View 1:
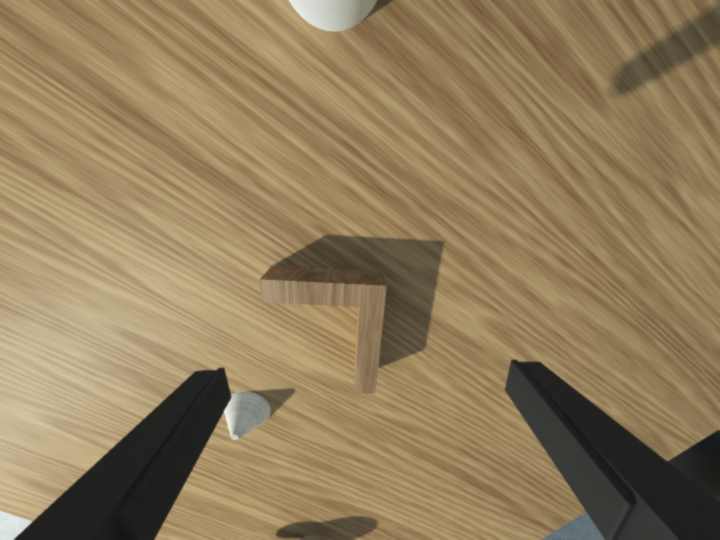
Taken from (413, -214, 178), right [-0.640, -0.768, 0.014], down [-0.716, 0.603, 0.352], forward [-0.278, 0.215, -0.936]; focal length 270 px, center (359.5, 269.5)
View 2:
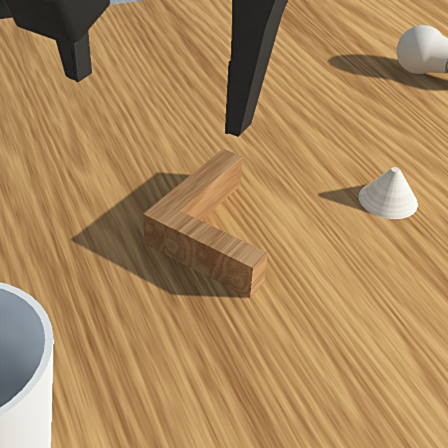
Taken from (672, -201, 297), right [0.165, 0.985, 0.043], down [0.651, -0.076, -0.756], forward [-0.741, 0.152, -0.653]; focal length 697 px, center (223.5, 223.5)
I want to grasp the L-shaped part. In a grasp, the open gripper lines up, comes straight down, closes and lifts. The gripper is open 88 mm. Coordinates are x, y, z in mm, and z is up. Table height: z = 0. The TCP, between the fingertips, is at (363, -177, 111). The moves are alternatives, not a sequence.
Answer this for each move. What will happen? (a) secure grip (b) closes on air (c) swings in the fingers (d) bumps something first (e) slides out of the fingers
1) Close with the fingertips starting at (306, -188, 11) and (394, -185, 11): e
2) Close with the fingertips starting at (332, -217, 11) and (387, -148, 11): d
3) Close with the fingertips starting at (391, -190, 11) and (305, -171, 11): e
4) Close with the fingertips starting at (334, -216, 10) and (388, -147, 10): d
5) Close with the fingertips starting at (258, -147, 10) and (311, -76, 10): b
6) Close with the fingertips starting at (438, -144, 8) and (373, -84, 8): b
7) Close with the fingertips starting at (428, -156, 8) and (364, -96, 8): a
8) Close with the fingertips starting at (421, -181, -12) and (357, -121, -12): d
